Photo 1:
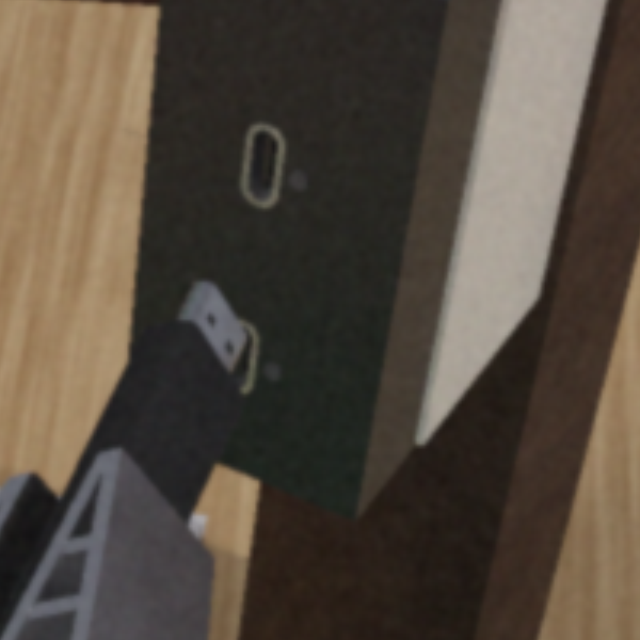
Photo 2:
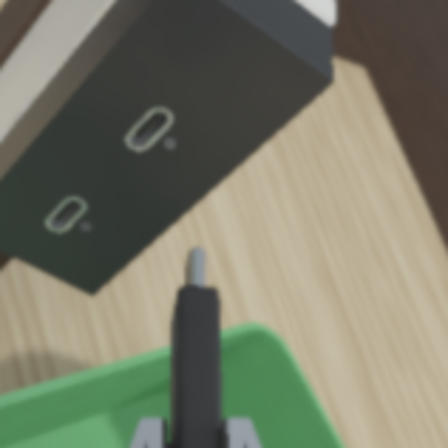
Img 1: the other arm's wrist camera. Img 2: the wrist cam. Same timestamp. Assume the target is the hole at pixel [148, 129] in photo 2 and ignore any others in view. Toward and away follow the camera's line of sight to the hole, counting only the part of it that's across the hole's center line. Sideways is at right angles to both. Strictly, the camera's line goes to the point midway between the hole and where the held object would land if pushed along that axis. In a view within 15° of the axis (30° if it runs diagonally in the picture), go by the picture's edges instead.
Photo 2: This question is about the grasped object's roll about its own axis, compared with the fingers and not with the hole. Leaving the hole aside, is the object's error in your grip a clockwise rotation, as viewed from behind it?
Yes
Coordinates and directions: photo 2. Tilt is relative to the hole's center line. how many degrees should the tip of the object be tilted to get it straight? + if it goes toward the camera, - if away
-11.7°
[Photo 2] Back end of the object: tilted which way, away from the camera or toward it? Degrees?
Away from the camera, 11.7°
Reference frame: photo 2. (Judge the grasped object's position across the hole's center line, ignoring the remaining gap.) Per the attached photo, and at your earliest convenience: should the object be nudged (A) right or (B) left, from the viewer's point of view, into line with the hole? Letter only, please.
B
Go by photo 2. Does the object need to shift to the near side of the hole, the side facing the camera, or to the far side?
near
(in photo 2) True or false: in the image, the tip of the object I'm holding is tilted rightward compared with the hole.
False
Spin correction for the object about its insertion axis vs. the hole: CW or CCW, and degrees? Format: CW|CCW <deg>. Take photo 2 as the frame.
CW 31.4
